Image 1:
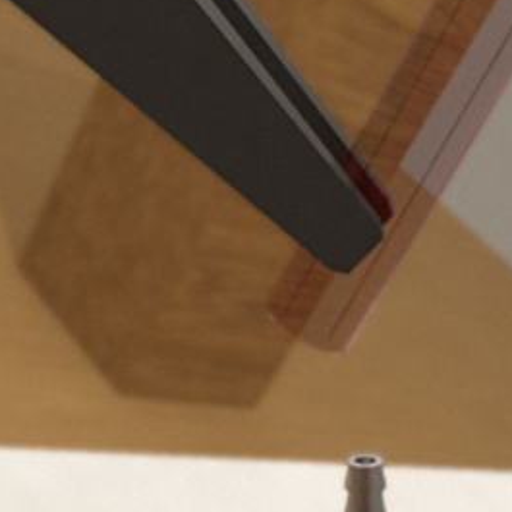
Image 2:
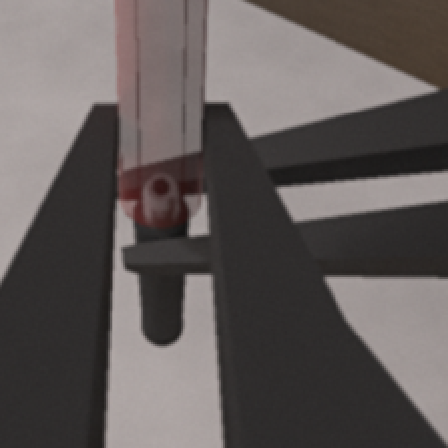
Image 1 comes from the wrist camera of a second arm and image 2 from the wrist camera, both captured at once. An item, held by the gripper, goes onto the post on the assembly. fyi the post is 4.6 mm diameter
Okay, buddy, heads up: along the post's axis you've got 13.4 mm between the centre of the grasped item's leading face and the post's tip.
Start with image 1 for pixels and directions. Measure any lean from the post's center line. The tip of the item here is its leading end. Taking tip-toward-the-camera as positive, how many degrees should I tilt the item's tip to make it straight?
5 degrees
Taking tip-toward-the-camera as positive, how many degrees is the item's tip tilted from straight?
-5 degrees
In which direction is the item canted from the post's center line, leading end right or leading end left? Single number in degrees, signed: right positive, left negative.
-30
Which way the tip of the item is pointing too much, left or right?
It points too much to the left.
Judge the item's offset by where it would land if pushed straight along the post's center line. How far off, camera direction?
0.8 mm too far from the camera.
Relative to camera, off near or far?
Far
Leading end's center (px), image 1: (305, 328)
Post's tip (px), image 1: (365, 460)
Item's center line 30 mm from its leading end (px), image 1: (474, 37)
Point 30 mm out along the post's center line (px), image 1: (365, 148)
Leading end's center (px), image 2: (161, 201)
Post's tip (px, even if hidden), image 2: (161, 187)
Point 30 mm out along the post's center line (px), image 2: (160, 99)
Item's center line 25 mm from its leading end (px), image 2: (161, 16)
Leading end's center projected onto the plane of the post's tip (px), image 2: (161, 232)
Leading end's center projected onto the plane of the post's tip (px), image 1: (308, 458)
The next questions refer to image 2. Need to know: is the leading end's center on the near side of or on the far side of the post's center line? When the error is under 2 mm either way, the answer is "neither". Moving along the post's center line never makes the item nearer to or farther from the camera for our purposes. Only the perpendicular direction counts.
Near side
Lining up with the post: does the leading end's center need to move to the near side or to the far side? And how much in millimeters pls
Far side, 5.8 mm
